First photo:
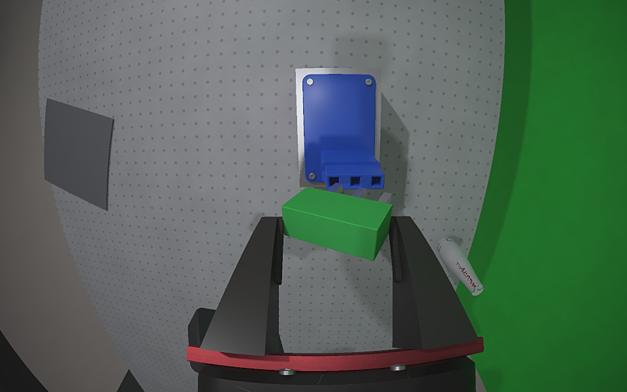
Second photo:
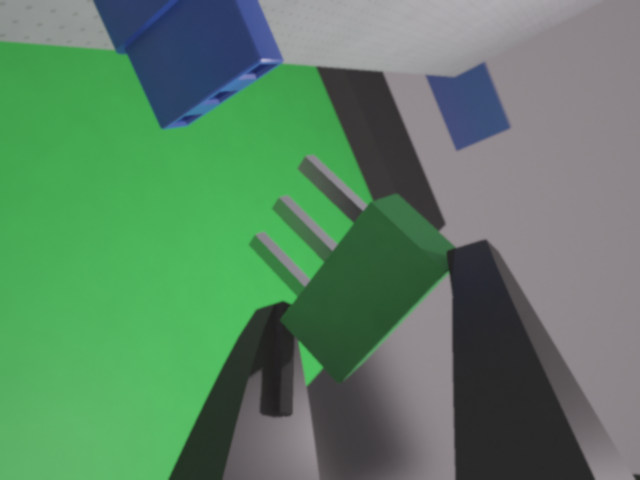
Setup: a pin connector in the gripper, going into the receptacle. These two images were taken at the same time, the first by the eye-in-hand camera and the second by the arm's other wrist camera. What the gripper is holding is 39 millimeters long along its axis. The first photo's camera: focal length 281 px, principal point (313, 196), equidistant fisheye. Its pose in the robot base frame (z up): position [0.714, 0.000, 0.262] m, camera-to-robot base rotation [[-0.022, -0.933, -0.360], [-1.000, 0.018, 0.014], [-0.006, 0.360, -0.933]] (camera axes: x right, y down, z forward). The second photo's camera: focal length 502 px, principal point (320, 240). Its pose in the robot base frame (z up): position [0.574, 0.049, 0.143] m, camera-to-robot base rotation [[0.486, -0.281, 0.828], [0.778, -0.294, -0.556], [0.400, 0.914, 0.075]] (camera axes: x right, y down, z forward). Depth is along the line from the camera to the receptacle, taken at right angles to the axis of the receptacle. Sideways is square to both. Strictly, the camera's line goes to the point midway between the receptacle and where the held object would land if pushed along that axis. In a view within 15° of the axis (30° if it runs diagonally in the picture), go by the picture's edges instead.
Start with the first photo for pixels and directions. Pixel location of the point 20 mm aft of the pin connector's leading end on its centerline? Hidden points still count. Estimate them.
(346, 210)

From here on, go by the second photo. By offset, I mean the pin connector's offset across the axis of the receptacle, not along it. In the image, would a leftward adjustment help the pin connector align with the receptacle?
Yes

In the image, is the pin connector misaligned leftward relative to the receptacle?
No

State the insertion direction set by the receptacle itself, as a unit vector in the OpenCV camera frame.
[-0.40, -0.91, -0.08]

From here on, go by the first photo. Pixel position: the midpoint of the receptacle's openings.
(355, 181)

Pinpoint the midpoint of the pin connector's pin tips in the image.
(362, 191)

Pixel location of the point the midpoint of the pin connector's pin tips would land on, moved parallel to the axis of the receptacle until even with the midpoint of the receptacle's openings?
(355, 174)

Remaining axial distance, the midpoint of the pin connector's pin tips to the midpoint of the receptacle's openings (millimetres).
26 mm

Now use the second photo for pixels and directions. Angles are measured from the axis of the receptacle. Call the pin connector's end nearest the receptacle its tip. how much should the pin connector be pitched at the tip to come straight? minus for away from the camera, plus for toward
+21°

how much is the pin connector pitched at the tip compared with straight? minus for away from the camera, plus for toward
-21°

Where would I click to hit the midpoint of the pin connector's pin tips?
(279, 201)

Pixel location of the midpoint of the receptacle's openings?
(219, 97)

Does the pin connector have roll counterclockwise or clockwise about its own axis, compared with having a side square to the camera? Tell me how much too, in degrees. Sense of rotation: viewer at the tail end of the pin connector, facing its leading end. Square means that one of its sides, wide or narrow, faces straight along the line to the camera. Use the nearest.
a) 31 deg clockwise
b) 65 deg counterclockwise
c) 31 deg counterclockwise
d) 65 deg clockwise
c

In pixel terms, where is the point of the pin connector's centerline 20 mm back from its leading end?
(339, 261)

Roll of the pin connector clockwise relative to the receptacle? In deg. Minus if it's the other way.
1

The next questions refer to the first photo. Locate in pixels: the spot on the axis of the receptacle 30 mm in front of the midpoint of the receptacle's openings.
(364, 202)

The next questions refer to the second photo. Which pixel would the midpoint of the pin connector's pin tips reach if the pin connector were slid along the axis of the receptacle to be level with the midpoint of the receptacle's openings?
(232, 95)

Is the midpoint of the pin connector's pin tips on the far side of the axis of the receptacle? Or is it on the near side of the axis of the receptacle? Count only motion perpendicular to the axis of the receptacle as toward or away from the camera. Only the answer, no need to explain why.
far side

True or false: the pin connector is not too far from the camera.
False

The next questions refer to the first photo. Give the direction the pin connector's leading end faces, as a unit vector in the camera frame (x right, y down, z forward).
[0.48, -0.39, 0.79]

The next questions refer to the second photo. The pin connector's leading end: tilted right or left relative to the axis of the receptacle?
left

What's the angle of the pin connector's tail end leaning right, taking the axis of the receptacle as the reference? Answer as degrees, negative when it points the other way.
19

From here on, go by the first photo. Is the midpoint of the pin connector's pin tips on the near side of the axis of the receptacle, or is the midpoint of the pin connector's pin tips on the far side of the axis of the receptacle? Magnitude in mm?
near side, 4 mm

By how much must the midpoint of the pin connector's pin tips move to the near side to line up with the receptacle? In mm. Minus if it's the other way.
-4
